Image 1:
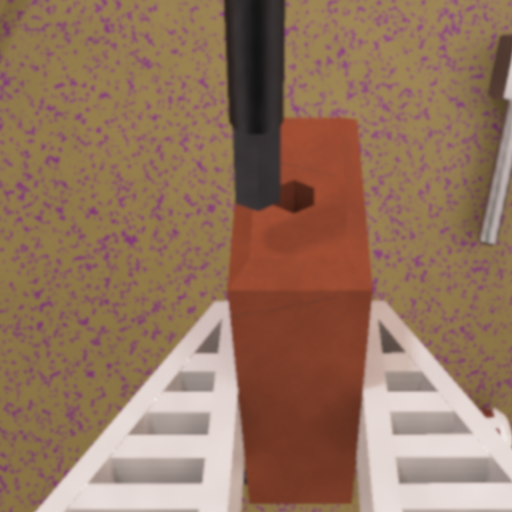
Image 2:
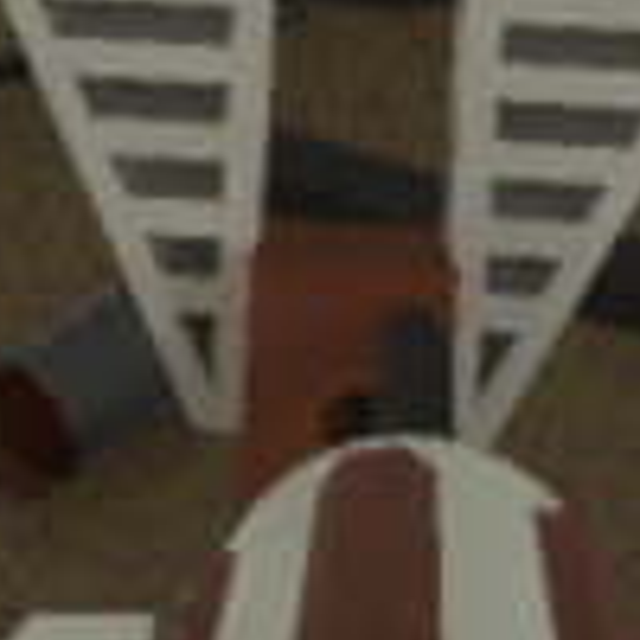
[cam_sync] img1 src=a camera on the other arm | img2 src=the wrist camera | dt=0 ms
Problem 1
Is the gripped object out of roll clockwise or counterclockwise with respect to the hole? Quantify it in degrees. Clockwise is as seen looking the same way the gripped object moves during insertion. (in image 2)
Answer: 4° counterclockwise
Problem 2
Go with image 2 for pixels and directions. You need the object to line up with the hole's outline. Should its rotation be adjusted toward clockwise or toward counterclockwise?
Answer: It should be adjusted toward clockwise.
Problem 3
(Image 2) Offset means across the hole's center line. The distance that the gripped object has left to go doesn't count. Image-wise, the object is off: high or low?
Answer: High
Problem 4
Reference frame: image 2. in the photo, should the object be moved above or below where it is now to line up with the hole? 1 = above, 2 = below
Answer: 2
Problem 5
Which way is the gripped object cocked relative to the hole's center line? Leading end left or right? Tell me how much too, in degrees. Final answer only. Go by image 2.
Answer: 2° right
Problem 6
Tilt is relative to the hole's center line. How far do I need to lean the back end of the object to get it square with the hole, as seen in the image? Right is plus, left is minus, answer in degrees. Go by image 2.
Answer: 2°
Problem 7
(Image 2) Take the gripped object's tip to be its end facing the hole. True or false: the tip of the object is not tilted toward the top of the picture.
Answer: False
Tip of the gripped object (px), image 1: (257, 196)
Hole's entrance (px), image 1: (293, 196)
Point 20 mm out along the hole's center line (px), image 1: (292, 55)
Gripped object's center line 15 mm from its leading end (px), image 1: (255, 73)
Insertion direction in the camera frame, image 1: [0.01, 0.75, 0.66]
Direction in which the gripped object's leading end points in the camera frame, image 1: [-0.02, 0.79, 0.61]
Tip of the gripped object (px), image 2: (413, 336)
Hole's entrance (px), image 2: (355, 425)
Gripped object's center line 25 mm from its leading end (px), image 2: (412, 396)
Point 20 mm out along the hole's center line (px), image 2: (357, 461)
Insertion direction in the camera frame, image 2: [0.01, 0.02, 1.00]
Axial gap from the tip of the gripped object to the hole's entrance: 7.8 mm
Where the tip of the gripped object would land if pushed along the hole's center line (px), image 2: (410, 326)
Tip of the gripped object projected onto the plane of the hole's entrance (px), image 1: (260, 245)
